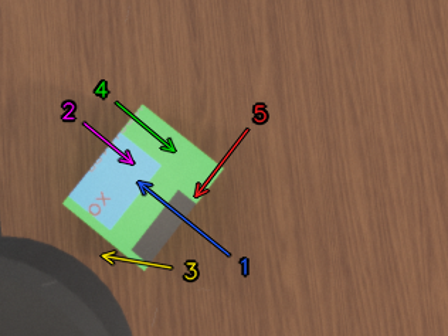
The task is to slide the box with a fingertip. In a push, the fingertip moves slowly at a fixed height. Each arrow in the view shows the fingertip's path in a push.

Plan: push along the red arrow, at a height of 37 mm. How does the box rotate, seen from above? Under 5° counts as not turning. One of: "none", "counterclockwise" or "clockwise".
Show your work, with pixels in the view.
The push goes from [247, 129] to [195, 196].
In the view, it goes mostly down.
The center of mass is at [143, 185].
The push's line passes right of the center of mass.
Pushing down, right of the center of mass, turns it clockwise.
Answer: clockwise
